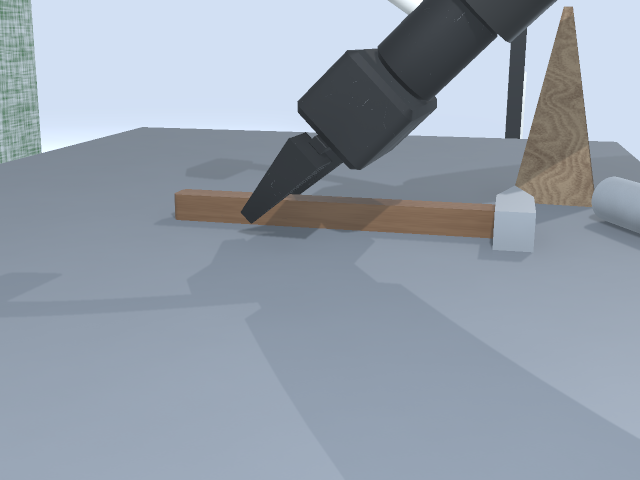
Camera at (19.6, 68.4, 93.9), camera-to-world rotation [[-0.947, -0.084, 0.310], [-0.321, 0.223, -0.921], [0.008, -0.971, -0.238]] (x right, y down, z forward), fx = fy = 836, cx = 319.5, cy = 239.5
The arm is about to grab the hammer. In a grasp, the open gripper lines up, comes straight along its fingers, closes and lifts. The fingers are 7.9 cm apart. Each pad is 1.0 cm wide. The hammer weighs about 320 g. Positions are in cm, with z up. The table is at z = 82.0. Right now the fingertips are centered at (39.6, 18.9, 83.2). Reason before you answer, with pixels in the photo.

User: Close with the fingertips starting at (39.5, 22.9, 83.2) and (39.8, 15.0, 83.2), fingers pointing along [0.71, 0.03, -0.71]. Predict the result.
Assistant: Open fingertips: (248, 216) and (289, 193)
Their height above the table: 1.2 cm
Way in: clear.
The fingers overlap it by 1.3 cm from their tips.
Width at the pads: 2.0 cm
Once gripped, the pads press on it head-on.
Weight: about 320 g
Center of mass: (488, 217)
That's more twist than the pads can resist.
Answer: It swings in the fingers, since they grip too far from its center of mass.
